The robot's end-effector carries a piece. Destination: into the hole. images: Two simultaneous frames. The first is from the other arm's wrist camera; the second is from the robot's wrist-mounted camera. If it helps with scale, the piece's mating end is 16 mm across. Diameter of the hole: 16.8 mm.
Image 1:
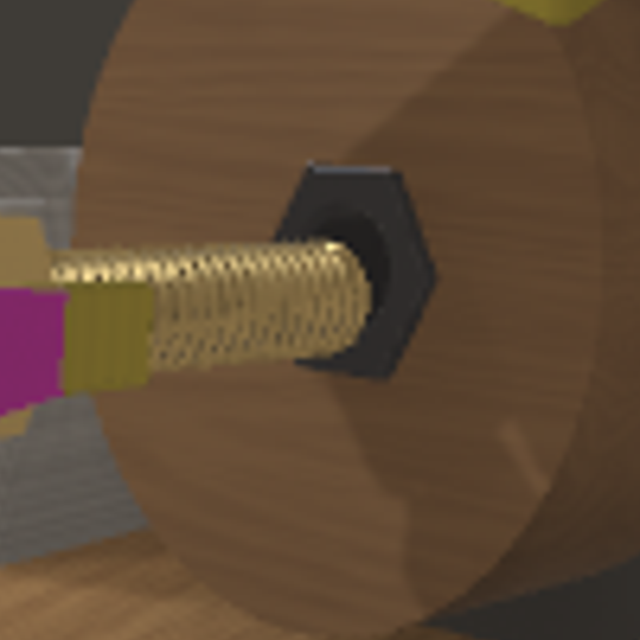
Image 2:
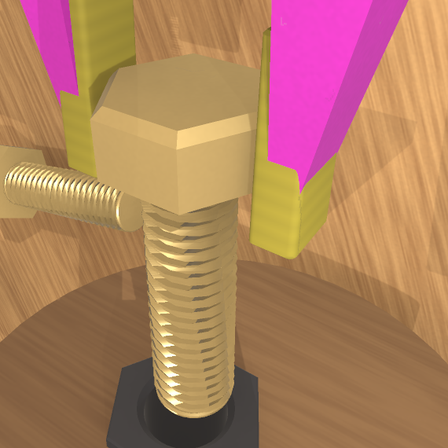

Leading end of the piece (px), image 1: [330, 297]
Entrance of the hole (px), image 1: [340, 270]
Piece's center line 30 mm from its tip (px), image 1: [156, 308]
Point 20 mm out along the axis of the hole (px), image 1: [228, 279]
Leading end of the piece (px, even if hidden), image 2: [194, 385]
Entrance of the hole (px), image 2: [185, 405]
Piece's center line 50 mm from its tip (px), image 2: [188, 178]
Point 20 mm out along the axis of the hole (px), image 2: [185, 335]
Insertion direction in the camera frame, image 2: [0.00, 0.85, 0.53]
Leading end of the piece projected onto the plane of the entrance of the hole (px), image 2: [194, 391]
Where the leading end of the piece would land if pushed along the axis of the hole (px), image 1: [341, 296]
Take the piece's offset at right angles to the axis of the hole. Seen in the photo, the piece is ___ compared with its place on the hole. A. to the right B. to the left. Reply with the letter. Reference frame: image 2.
A
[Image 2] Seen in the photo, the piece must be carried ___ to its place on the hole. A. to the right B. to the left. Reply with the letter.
B
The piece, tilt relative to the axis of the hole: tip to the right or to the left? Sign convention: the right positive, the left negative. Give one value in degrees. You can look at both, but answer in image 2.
1
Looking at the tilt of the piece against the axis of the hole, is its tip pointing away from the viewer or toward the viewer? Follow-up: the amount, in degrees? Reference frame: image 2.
Away, 1°
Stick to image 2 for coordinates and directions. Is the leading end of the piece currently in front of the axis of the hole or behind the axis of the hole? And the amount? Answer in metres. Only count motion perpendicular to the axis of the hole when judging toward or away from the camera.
Behind, 0.003 m
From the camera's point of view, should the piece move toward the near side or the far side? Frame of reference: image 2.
Toward the near side.
